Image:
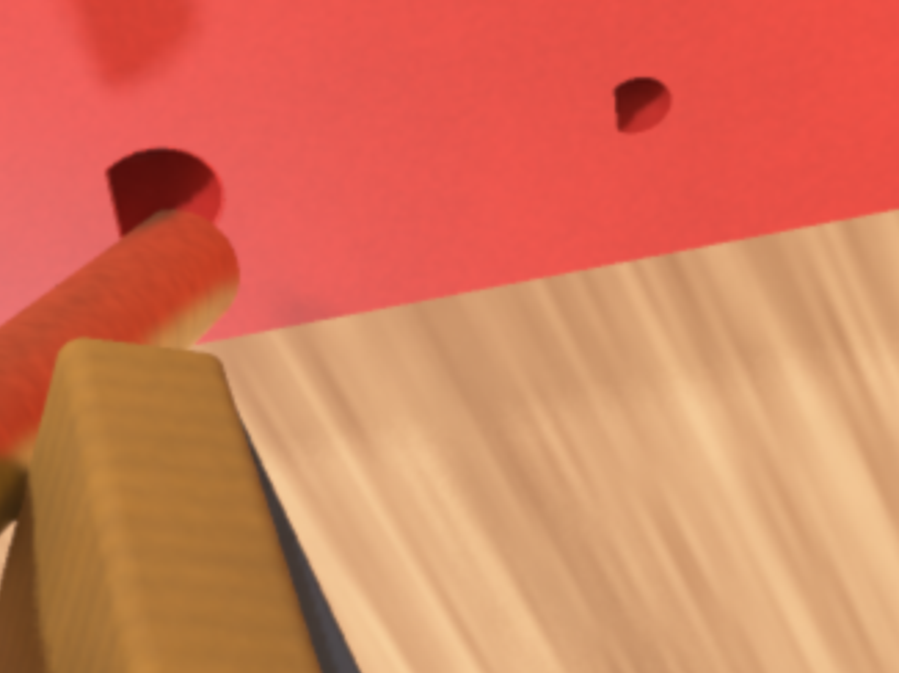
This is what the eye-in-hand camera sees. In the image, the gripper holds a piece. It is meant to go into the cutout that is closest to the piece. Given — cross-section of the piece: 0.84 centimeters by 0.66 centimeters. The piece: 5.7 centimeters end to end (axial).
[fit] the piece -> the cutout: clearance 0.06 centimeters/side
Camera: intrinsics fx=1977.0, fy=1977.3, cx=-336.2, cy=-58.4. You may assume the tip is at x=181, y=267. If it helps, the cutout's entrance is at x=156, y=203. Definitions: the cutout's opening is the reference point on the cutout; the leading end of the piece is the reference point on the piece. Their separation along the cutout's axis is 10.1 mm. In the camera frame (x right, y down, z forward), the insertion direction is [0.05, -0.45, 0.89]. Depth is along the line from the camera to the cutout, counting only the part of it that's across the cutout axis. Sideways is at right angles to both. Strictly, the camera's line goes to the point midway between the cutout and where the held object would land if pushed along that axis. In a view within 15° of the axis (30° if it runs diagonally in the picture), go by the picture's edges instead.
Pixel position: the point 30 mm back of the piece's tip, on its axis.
x=42, y=384

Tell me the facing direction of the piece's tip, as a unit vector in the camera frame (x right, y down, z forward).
[0.49, -0.08, 0.87]

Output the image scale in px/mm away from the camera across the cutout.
11.1

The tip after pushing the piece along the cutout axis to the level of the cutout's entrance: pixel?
x=155, y=186

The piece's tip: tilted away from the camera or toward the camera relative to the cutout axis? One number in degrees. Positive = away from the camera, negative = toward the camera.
29

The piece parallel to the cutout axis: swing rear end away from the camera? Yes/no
yes

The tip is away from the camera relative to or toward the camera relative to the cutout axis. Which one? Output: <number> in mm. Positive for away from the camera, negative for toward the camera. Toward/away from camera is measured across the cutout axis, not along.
-2

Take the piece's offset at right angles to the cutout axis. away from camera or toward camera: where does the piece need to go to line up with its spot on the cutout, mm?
away from camera, 2 mm

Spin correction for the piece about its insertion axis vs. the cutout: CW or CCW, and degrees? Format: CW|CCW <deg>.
CCW 22

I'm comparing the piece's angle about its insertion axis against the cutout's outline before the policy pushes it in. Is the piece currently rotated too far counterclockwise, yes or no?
No.

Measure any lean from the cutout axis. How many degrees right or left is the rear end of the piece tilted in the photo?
18° left.
